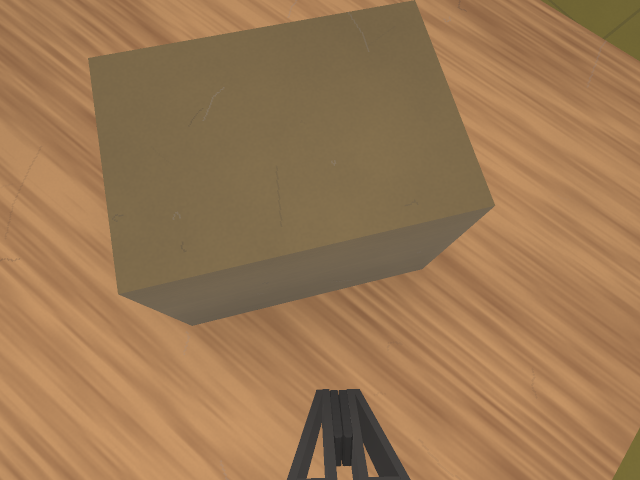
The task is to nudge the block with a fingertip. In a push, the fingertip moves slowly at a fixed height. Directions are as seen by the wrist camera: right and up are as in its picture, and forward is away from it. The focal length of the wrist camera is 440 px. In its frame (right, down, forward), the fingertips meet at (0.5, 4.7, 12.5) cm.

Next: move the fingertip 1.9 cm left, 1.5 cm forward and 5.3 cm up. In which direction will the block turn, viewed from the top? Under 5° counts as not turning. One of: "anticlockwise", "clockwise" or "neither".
clockwise

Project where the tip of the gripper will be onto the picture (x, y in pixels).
(276, 221)

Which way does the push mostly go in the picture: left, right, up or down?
up

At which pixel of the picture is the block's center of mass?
(288, 184)
